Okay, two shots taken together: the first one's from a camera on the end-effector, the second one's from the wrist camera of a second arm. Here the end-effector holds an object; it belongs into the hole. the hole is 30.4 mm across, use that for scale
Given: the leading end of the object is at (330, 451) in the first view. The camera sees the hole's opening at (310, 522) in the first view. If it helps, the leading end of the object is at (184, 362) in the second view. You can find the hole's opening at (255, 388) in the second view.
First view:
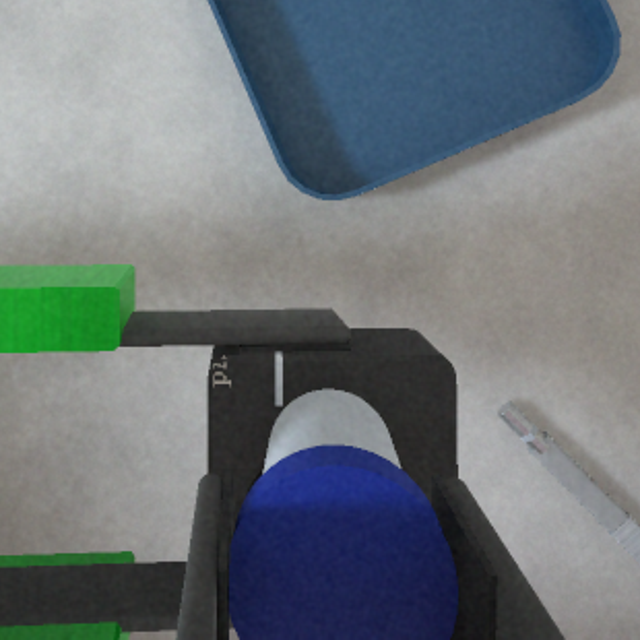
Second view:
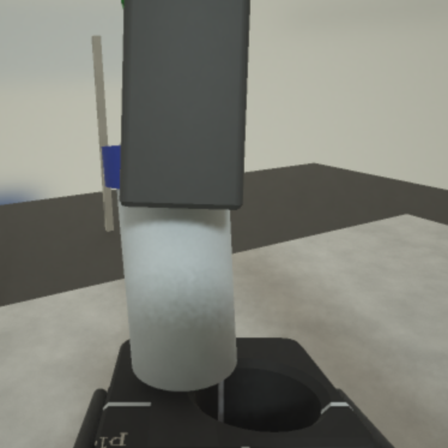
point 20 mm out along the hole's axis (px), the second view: (256, 308)
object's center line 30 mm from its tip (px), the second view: (176, 248)

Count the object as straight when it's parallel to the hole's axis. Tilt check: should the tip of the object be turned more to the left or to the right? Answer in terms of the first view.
left

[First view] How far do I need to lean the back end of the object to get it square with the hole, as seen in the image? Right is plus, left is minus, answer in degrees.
4°
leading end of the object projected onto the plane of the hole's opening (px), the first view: (327, 442)
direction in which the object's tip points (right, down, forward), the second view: [0.07, 0.99, 0.14]

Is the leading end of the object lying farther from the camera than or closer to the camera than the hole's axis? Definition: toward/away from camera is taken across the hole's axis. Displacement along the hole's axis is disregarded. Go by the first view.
closer

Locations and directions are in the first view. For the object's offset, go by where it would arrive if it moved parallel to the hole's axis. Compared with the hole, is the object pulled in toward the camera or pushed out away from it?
Pulled in
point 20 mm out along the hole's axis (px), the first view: (319, 574)
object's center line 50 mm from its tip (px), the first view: (338, 564)
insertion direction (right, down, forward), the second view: [0.00, 1.00, 0.05]

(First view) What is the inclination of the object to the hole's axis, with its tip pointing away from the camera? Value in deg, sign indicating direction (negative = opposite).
5

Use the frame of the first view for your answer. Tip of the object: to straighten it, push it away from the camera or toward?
Toward
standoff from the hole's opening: 5 mm
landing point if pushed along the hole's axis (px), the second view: (184, 380)

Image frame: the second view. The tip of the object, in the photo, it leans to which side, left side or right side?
right

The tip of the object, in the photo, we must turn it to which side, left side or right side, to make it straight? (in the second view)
left

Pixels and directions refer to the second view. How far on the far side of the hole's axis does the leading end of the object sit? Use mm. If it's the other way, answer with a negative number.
2
